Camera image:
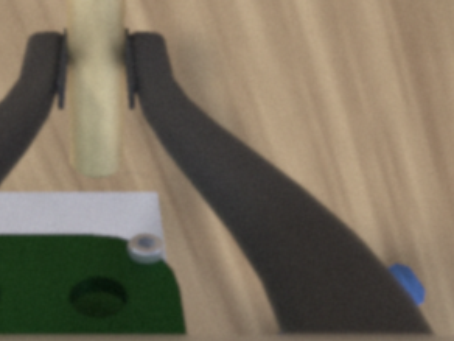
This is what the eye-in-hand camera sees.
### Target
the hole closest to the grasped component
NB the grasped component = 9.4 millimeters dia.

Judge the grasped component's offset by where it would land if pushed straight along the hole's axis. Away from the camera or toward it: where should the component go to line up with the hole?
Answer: Toward it

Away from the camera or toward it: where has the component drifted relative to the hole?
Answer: Away from it

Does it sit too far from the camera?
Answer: Yes.

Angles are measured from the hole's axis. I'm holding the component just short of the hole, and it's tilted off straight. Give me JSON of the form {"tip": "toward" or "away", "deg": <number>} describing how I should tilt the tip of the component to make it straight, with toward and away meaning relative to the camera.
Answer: {"tip": "toward", "deg": 3}
